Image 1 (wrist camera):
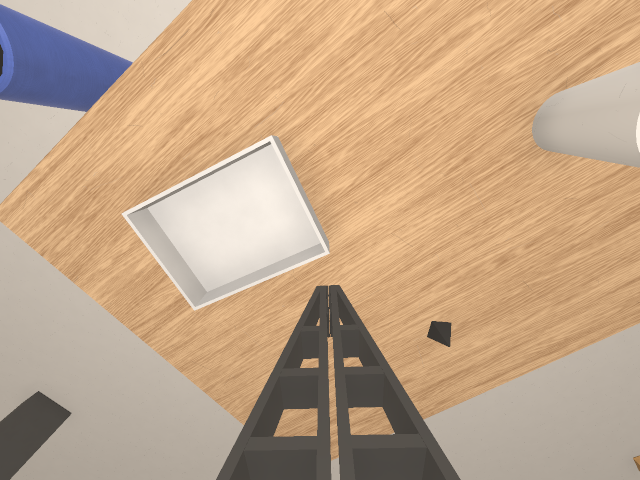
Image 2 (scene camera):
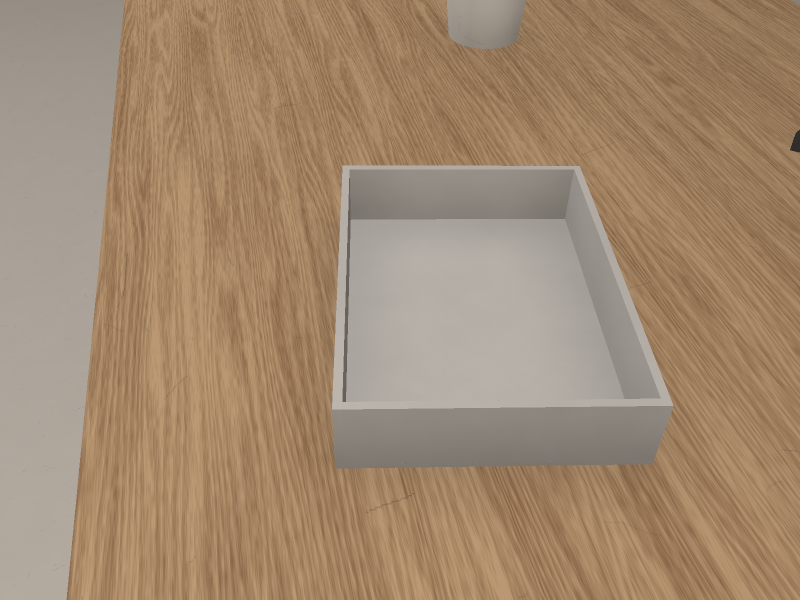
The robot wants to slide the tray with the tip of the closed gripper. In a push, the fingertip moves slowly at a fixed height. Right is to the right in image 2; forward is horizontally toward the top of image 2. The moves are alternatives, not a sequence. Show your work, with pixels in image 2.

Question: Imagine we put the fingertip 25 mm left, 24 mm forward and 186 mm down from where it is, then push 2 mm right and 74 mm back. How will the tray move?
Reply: Center of mass: (474, 305)
Path: (449, 163) to (459, 232)
Looking along the push, its line passes 3 mm right of the center of mass.
That leaves almost no lever to turn it.
Answer: It slides along with almost no turn.

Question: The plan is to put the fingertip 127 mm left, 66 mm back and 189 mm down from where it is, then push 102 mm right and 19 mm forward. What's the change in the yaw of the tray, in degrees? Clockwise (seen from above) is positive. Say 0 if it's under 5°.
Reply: Center of mass: (474, 305)
Path: (271, 251) to (456, 234)
Looking along the push, its line passes 61 mm left of the center of mass.
Pushing on the left turns it clockwise.
Answer: 30

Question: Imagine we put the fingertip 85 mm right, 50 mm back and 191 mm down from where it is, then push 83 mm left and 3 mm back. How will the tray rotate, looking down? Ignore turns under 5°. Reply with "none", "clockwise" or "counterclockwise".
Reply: Center of mass: (474, 305)
Path: (648, 243) to (503, 243)
Looking along the push, its line passes 55 mm right of the center of mass.
Pushing on the right turns it counterclockwise.
Answer: counterclockwise

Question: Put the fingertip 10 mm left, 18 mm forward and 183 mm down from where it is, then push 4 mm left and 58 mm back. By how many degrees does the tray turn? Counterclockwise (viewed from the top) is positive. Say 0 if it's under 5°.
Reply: Center of mass: (474, 305)
Path: (474, 164) to (475, 217)
The line of the push goes through the center of mass.
That leaves almost no lever to turn it.
Answer: 0
